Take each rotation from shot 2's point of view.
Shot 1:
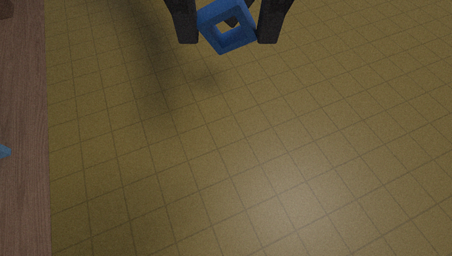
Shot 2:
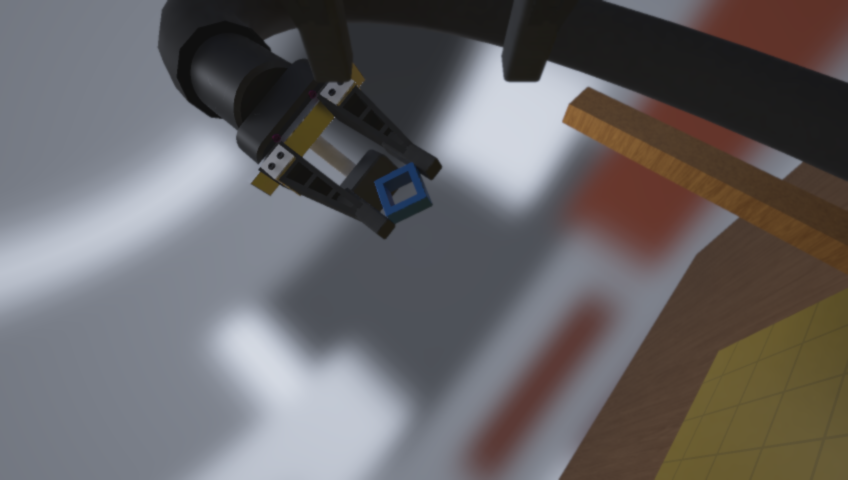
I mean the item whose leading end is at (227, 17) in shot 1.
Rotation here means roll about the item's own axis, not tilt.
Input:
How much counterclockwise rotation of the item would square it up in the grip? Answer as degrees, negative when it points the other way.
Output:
+29.2
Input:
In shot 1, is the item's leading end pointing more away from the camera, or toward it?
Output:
away
